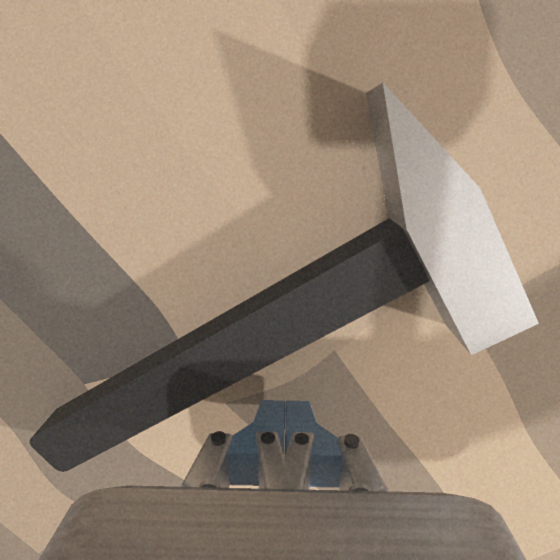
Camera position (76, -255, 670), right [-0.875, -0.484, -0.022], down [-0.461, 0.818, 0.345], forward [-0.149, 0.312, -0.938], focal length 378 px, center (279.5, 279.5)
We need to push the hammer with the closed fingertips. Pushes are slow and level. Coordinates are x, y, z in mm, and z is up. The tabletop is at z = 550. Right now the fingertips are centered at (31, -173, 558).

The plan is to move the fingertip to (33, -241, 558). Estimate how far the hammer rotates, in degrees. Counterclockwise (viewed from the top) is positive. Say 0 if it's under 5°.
-29
